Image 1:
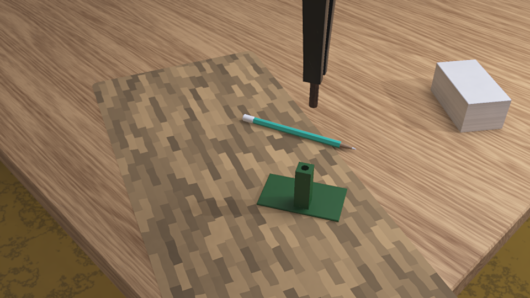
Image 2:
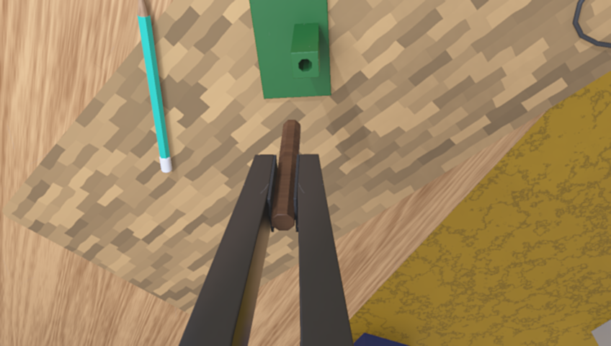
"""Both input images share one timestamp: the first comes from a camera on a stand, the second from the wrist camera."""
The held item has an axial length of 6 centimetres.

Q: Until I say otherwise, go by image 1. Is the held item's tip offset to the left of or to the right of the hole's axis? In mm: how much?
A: 4.3 mm right

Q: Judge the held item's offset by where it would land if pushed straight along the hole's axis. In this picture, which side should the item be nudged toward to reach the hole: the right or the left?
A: It should be nudged toward the left.

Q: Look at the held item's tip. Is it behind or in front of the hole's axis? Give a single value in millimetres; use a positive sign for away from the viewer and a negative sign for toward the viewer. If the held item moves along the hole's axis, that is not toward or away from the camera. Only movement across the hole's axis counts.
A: 2.8

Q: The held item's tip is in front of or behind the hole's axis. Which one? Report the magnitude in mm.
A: 2.8 mm behind
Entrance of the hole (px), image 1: [304, 167]
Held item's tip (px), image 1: [313, 105]
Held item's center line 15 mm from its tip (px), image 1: [314, 92]
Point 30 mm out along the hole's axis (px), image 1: [306, 144]
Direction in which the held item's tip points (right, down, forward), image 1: [0.00, 0.78, 0.63]
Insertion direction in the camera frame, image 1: [0.00, 0.78, 0.63]
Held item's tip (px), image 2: [292, 126]
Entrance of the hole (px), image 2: [305, 65]
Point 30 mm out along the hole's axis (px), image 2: [303, 89]
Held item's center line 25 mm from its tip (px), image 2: [288, 160]
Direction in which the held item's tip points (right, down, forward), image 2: [0.02, -0.62, 0.79]
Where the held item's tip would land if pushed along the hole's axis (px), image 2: [298, 59]
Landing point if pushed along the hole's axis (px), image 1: [309, 166]
